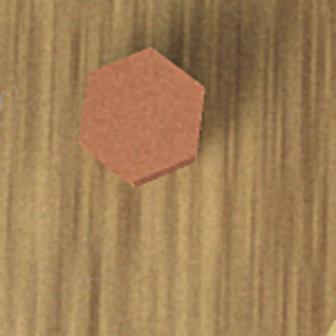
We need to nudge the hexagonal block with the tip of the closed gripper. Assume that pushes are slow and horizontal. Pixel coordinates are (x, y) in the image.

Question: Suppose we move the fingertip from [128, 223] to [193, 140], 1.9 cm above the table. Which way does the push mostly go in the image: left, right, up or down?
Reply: up

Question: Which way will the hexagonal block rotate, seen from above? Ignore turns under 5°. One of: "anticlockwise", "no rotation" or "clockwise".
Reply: anticlockwise
